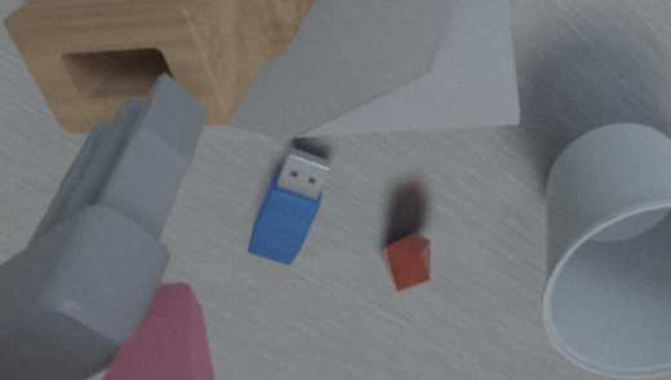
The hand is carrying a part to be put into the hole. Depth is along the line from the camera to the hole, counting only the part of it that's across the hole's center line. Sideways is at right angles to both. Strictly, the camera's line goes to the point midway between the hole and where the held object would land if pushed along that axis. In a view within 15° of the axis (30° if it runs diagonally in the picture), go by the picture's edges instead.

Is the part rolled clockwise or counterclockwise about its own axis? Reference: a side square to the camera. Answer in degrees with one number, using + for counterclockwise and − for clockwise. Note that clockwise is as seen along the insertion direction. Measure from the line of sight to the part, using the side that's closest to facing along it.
-21
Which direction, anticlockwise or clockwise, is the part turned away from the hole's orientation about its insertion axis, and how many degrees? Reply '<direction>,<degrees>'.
anticlockwise,28
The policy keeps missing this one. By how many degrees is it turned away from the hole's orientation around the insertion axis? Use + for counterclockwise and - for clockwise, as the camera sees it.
28°
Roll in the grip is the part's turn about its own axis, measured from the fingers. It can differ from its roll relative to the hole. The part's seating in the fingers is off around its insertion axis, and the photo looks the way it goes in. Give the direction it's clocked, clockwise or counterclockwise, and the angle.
counterclockwise, 30°
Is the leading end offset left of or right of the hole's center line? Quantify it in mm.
7.1 mm right
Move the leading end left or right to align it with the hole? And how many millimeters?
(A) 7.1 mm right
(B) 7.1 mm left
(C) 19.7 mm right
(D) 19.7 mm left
B
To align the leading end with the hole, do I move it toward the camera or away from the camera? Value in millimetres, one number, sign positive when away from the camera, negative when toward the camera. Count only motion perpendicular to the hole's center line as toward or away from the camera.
11.3
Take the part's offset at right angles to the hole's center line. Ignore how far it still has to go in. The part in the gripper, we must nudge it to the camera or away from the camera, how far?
Away from the camera, 11.3 mm.
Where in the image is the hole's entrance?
(120, 74)
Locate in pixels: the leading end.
(151, 118)
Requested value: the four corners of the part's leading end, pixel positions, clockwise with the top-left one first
(93, 124), (164, 72), (209, 111), (139, 160)
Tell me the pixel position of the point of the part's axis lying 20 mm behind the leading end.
(109, 208)
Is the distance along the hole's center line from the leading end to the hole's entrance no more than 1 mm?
No
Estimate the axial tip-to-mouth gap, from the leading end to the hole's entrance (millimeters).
18.1
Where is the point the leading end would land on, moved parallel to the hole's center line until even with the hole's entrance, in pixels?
(195, 62)
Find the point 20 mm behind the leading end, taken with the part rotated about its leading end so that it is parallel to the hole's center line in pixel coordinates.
(88, 198)
